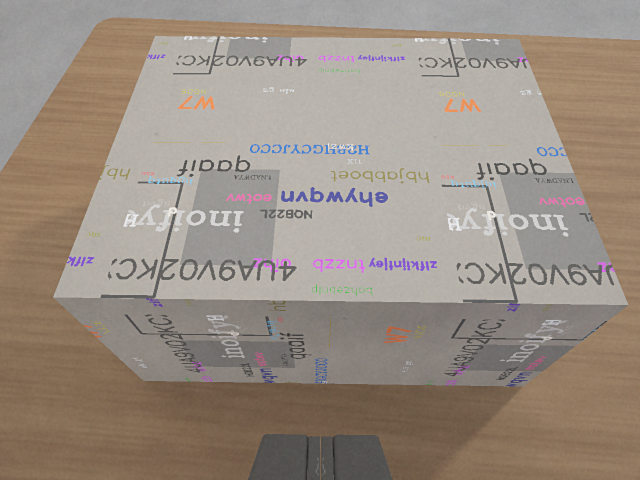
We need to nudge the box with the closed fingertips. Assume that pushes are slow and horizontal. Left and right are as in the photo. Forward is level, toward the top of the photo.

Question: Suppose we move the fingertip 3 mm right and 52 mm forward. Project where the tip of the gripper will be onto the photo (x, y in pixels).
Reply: (333, 241)

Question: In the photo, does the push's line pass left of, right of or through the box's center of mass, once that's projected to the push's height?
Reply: Through it

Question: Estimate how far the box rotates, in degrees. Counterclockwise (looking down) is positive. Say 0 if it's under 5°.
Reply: 0

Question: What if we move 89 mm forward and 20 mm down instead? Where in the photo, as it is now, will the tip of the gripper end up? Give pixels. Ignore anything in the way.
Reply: (320, 184)

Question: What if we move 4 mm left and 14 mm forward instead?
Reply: (301, 393)
